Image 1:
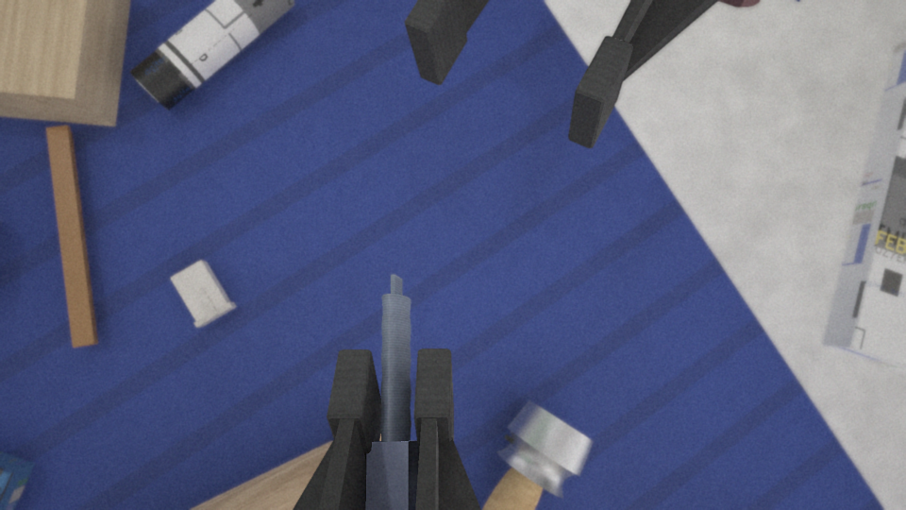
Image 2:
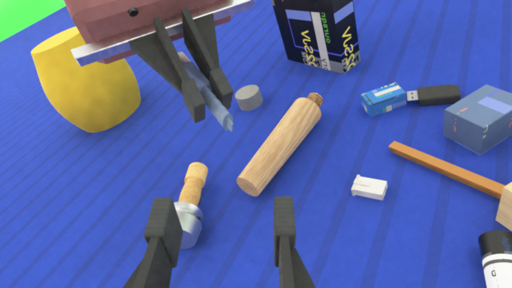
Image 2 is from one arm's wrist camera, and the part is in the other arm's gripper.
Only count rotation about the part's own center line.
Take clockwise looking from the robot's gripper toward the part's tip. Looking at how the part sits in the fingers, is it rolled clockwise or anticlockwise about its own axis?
Anticlockwise

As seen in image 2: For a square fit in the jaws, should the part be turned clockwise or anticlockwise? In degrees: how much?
Anticlockwise, 14°

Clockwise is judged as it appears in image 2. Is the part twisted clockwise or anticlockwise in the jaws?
Clockwise
